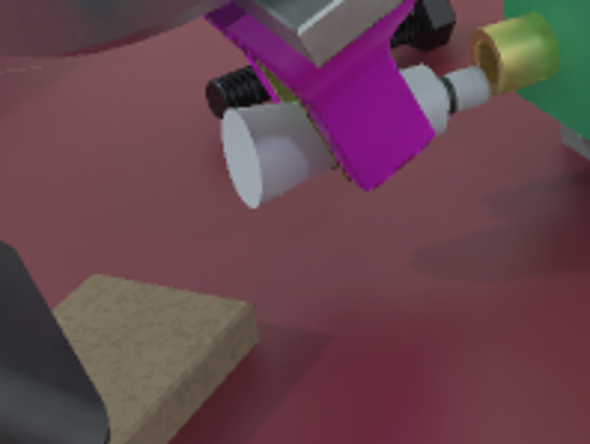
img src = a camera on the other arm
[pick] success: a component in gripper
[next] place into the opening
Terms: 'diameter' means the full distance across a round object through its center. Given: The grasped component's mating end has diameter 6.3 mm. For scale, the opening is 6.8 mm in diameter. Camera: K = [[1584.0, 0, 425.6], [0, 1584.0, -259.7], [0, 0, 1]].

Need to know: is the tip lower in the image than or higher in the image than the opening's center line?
Lower

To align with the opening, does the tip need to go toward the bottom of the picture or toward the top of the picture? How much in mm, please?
Up, 3.0 mm

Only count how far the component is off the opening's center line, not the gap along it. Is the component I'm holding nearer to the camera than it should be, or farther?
It's farther than it should be.

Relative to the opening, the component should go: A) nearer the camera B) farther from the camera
A

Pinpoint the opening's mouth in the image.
[486, 62]

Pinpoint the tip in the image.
[480, 84]

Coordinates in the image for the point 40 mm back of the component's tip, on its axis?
[255, 154]

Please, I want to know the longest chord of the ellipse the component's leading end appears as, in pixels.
39 px

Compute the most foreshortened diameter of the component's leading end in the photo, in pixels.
17 px

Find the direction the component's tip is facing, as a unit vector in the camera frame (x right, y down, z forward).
[0.87, -0.16, 0.47]

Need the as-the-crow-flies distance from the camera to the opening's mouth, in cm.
26.2 cm

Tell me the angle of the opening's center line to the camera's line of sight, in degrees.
63.6 deg

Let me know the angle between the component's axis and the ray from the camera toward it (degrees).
63.3 deg

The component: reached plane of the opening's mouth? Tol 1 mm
Yes

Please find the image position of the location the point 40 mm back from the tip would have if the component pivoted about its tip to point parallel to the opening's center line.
[255, 159]

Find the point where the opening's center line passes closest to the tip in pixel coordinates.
[485, 63]

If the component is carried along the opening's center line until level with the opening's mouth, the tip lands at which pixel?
[481, 84]

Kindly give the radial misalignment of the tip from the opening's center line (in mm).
5.2 mm
